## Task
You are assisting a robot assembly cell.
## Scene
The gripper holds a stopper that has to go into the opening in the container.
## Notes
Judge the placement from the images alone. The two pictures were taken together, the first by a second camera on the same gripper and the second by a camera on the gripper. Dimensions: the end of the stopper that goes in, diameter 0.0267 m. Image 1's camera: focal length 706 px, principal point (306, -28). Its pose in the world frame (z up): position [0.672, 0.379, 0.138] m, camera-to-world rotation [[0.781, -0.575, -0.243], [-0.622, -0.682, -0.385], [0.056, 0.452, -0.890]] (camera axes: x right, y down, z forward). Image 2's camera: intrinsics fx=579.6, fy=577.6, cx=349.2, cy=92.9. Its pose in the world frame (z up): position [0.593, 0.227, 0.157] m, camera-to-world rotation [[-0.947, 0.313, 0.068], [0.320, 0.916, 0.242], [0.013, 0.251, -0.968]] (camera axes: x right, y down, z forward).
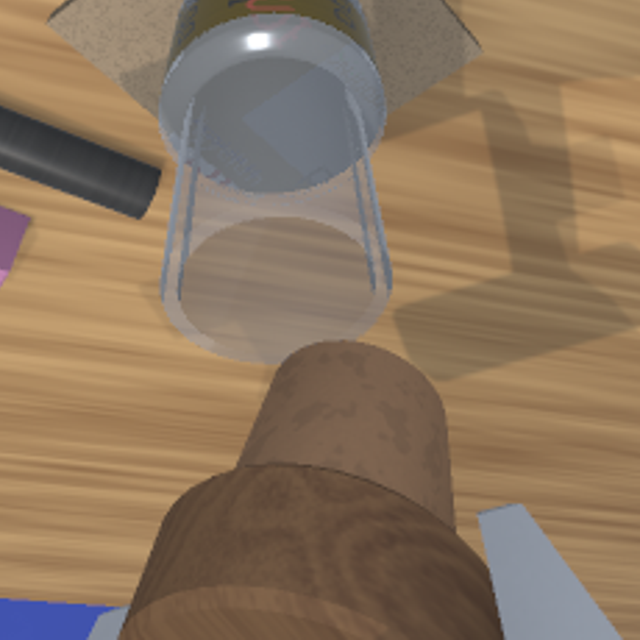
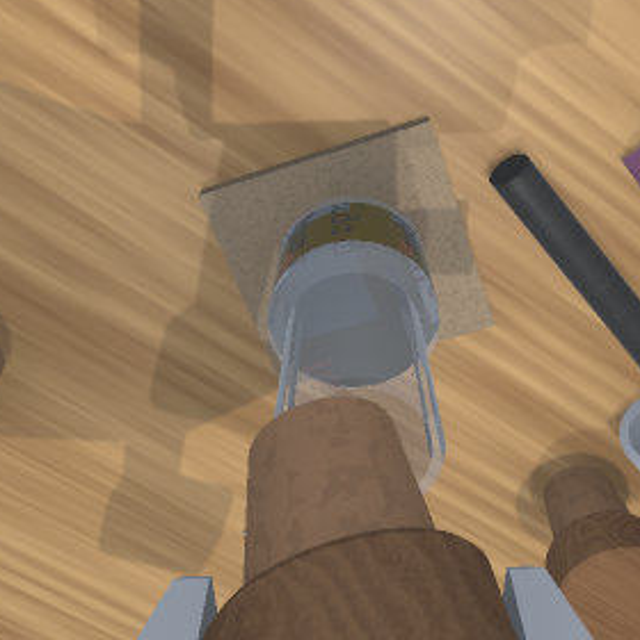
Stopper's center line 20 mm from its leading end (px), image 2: (348, 596)
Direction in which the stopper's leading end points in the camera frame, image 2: [-0.21, -0.46, 0.86]
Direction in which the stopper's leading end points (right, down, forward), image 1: [0.21, -0.31, 0.93]
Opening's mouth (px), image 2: (357, 451)
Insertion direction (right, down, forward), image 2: [-0.01, -0.25, 0.97]
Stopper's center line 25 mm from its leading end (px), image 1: (320, 633)
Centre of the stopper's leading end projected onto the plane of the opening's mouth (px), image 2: (324, 392)
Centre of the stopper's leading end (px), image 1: (356, 410)
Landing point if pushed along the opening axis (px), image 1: (347, 334)
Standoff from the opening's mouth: 11.2 mm
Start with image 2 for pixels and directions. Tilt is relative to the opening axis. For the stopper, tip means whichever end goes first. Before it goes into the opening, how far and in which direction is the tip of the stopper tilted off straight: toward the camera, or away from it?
13° toward the camera
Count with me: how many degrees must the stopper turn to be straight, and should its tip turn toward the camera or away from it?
13 degrees, away from the camera.
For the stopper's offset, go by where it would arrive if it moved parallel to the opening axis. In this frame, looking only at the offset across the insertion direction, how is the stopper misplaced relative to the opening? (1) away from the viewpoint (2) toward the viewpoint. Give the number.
2
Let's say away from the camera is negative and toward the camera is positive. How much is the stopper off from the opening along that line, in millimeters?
+13.0 mm
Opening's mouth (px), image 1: (277, 289)
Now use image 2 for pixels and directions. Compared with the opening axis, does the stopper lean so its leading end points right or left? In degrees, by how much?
Left, 11°
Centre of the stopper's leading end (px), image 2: (322, 445)
